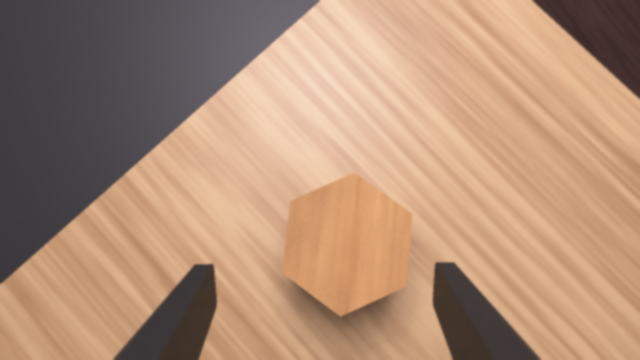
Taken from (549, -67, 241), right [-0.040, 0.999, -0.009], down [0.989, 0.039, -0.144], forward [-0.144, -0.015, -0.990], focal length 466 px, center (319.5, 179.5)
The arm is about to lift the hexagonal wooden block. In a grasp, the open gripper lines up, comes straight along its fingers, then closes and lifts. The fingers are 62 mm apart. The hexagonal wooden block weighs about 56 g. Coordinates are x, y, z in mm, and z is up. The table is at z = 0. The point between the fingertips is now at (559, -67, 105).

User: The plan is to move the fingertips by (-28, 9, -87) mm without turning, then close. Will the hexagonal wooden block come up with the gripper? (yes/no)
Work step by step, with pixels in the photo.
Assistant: Open fingertips: (279, 210) and (409, 209)
Their height above the table: 18 mm
Way in: clear.
The fingers overlap it by 24 mm from their tips.
Width at the pads: 55 mm
Once gripped, the pads press on it head-on.
Weight: about 56 g
Center of mass: (345, 243)
The pads can hold that.
Answer: yes

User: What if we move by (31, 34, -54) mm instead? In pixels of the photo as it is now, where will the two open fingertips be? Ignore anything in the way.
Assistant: (330, 358) and (489, 357)

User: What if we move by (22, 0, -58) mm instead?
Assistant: (244, 329) and (399, 328)
